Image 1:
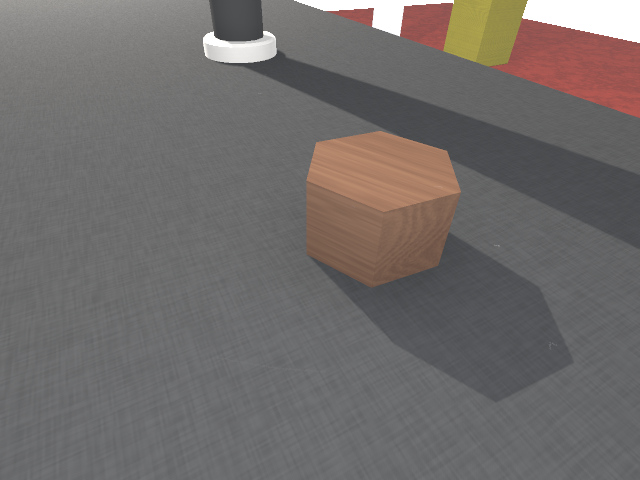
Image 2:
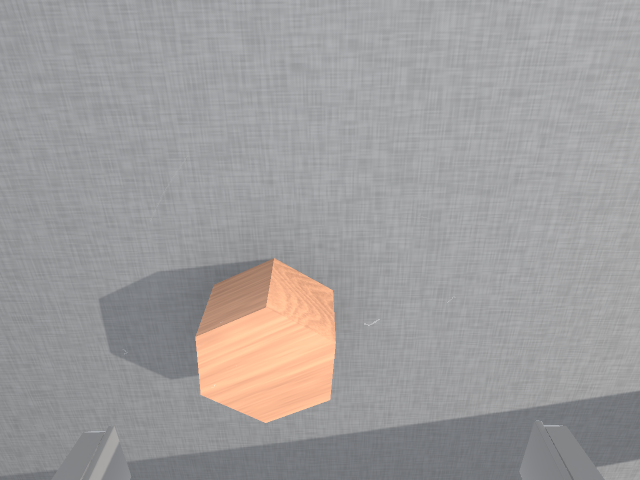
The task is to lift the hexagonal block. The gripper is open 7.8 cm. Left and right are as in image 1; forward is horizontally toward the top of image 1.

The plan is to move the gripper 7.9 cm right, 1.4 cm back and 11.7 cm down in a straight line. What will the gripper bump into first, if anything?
The hexagonal block
